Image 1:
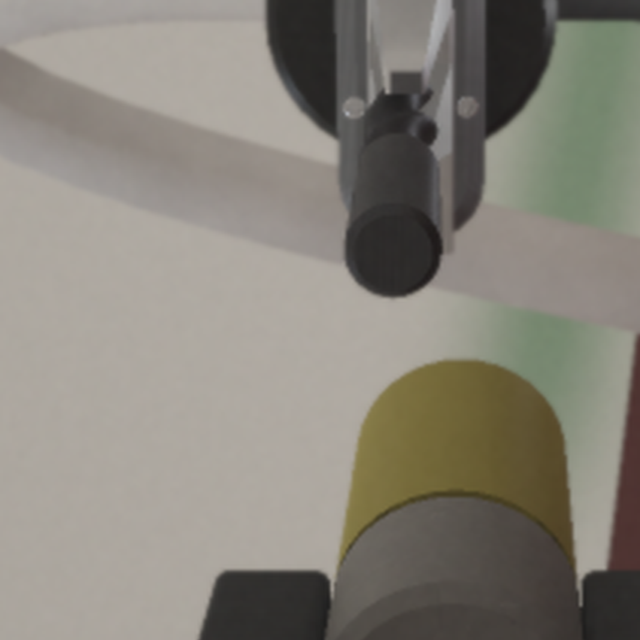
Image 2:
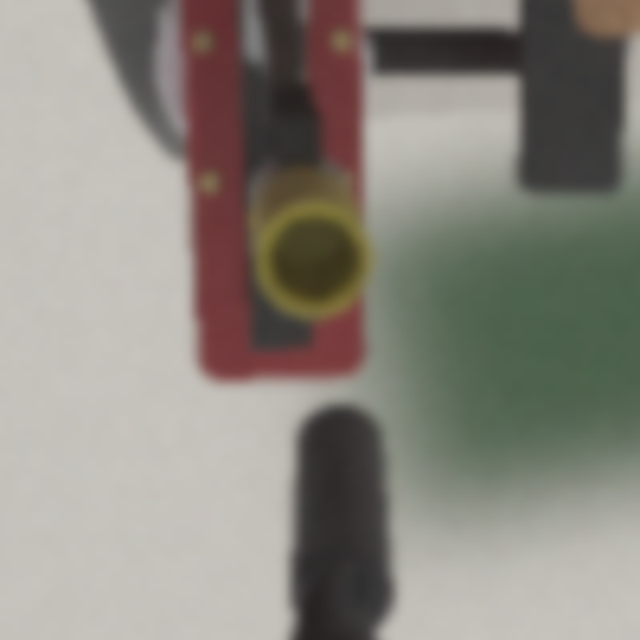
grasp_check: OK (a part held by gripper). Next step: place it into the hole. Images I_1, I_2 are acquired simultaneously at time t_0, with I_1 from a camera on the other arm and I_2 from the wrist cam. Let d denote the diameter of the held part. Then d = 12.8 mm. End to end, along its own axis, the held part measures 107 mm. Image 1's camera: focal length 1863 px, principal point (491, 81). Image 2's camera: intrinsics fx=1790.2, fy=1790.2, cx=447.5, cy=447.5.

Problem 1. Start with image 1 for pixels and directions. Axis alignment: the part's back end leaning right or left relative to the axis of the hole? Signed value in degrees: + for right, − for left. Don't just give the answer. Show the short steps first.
Leading end at (392, 253)
50 mm back along its center line: (398, 169)
If it were straight, that would be at (409, 147)
The difference has a component of 9.0 px left
At about 6.43 px/mm, that's 9.0 / 6.43 = 1.4 mm
Its back end leans asin(1.4 / 50) = 2° that way, so its leading end points right
So: -2
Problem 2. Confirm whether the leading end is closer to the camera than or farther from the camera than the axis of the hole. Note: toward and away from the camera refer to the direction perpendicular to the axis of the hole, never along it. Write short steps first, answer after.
Image 1: leading end at (392, 253), hole at (461, 456)
Image 2: leading end at (339, 441), hole at (314, 259)
Let g be the gap along the axis, d the offset away from image 1's camera, and s the offset to the right in image 1
s ≈ -9.7 mm
In image 1 it looks 25.5 mm out along the axis: 0.43 g - 0.9 d - 0.06 s = 25.5
In image 2 it looks -2.8 mm across the axis (right is positive): -0.99 d + 0.11 s = -2.8
Solving: g = 61.6 mm, d = 1.8 mm
So: Farther
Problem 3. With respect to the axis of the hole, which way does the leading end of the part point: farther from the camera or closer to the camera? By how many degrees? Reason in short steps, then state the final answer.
Leading end at (392, 253)
50 mm back along its center line: (398, 169)
If it were straight, that would be at (409, 147)
The difference has a component of 23.1 px farther from the camera
At about 6.17 px/mm, that's 23.1 / 6.17 = 3.7 mm
Its back end leans asin(3.7 / 50) = 4° that way, so its leading end points closer to the camera
So: Closer, 4°
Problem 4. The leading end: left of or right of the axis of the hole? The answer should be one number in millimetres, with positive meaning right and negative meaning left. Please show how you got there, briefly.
Leading end at (392, 253), hole at (461, 456)
Gap along the axis ≈ 62.1 mm
Pushed straight in, it lands at (360, 463)
Its miss has a component of 100.2 px left
Scale that way ≈ 10.32 px/mm
Offset = 100.2 / 10.32 = 9.7 mm
So: -9.7
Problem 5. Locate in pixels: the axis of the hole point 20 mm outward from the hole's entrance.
(464, 375)
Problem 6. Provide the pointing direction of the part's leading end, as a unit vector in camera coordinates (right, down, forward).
[0.04, 0.17, -0.98]
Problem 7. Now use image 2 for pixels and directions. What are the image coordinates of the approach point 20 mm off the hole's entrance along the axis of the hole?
(322, 292)
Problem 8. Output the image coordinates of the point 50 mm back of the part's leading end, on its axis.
(342, 608)
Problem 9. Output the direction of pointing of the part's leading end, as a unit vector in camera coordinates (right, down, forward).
[-0.06, -0.39, 0.92]
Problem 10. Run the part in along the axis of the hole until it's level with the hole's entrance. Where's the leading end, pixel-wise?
(312, 314)
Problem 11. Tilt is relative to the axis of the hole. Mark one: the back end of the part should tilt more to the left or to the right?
right
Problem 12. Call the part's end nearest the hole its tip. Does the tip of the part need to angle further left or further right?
Further left
